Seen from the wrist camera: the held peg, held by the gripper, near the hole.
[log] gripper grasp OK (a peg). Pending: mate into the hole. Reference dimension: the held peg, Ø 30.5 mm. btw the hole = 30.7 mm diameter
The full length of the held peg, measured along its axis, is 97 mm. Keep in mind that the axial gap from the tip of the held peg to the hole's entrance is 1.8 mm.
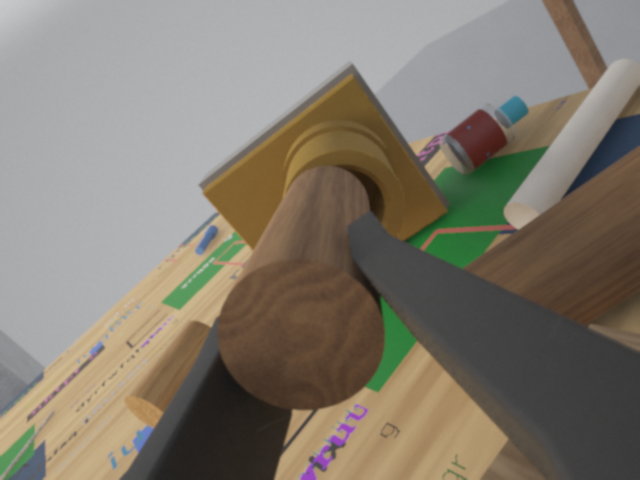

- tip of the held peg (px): (326,207)
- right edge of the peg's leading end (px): (368,203)
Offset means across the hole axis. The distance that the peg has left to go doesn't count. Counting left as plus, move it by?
-6 mm
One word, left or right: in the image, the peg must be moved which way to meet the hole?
right
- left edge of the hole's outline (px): (302,215)
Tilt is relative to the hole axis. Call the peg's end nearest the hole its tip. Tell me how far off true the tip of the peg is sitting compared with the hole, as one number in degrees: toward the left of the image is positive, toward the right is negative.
-3°
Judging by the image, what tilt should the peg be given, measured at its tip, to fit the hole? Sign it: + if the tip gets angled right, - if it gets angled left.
-3°
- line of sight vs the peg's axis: 14°
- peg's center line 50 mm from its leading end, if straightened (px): (330,268)
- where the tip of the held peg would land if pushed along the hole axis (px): (326,206)
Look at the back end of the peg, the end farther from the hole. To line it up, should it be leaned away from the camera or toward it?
Away
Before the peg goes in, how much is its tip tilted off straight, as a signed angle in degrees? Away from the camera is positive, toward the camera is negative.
+5°
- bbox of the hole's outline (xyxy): [301, 170, 385, 249]
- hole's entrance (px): (343,210)
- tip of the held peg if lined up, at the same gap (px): (343,212)
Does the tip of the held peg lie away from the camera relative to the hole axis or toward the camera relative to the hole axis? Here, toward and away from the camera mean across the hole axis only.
toward
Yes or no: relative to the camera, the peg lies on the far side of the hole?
No
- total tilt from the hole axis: 6°
